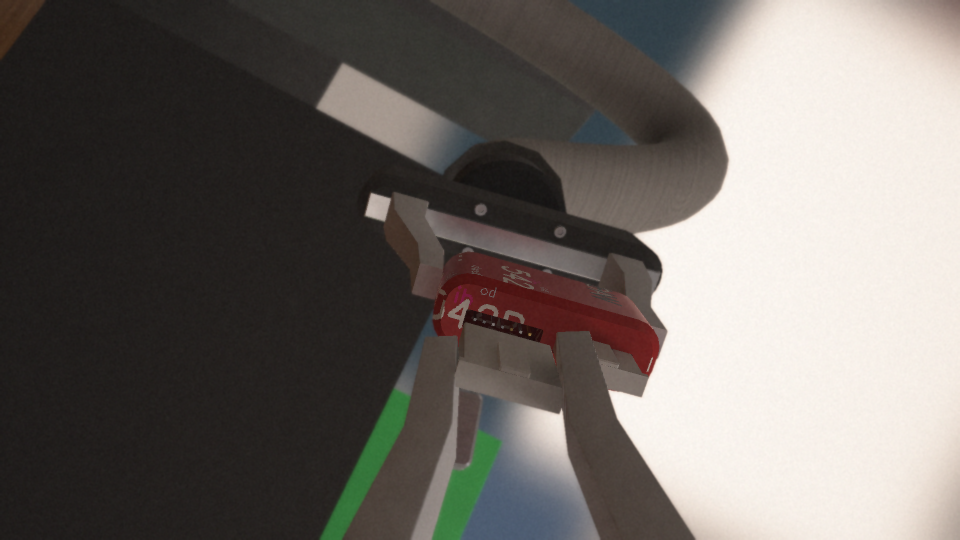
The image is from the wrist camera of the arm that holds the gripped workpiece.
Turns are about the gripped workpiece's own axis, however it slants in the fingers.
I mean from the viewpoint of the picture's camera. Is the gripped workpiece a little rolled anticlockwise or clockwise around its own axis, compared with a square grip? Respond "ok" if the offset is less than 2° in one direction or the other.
Clockwise
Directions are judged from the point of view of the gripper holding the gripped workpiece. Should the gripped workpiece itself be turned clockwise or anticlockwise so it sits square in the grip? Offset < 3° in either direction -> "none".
Anticlockwise
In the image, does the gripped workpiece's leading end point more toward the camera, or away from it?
Away
